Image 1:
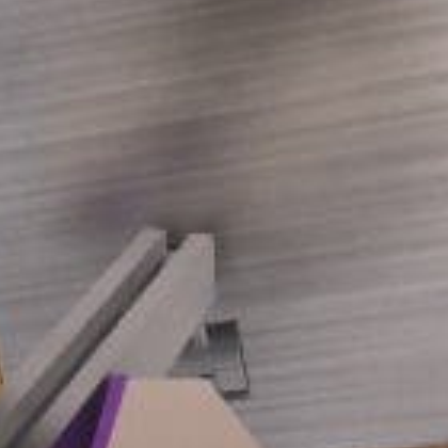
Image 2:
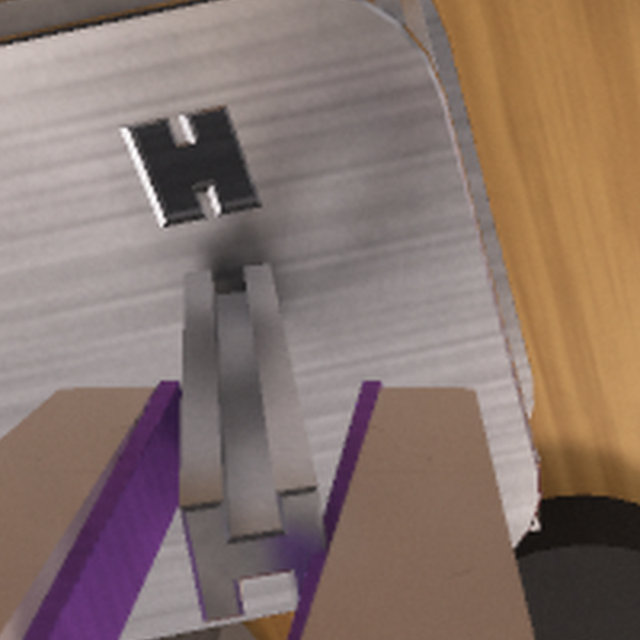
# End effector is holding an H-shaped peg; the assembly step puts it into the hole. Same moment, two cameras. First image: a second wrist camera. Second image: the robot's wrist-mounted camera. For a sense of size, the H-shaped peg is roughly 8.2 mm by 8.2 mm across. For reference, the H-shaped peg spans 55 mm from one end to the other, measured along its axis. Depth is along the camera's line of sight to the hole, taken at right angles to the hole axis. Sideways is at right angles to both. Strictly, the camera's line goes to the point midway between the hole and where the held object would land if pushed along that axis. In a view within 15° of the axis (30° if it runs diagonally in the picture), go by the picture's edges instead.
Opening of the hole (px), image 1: (202,364)
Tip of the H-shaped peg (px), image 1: (181,263)
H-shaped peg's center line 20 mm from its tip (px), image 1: (117,344)
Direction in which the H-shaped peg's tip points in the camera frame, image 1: [0.30, -0.41, 0.86]
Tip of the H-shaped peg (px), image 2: (234,307)
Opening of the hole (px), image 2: (193,167)
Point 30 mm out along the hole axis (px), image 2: (119,301)
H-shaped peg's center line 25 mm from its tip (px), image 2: (243,391)
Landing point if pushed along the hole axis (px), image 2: (238,295)
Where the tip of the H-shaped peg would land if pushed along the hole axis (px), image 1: (184,256)

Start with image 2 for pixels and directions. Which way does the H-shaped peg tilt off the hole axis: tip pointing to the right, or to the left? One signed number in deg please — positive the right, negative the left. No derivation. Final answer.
-6

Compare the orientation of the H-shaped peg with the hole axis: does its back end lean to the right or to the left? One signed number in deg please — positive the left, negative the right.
-6

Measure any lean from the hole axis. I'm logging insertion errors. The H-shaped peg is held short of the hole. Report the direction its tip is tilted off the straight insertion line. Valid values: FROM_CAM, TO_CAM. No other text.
FROM_CAM

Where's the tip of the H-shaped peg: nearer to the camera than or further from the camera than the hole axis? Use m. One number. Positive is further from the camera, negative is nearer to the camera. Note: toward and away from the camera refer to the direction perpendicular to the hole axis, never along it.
+0.0106

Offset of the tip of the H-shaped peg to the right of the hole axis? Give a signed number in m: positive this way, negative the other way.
+0.0087

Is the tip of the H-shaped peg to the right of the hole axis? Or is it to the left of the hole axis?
Right

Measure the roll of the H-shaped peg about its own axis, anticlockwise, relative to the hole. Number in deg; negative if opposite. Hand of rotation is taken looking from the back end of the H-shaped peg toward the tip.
-10

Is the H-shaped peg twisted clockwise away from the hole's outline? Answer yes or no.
Yes

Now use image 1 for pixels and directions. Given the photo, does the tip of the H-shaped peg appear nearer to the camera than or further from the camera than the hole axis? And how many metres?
0.0122 m nearer
